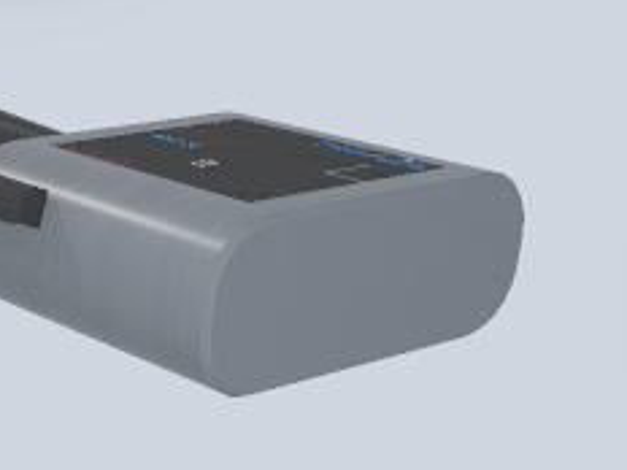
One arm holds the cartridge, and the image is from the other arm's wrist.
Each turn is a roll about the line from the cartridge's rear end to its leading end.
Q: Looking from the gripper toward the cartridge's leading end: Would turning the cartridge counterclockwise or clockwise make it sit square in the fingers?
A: counterclockwise
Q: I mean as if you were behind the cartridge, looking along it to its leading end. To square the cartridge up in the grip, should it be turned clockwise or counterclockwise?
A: counterclockwise
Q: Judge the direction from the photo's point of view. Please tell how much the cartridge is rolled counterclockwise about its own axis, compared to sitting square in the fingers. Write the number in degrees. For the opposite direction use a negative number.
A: +13
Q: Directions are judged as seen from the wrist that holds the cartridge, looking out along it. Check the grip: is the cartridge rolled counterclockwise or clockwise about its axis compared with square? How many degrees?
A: clockwise, 13°
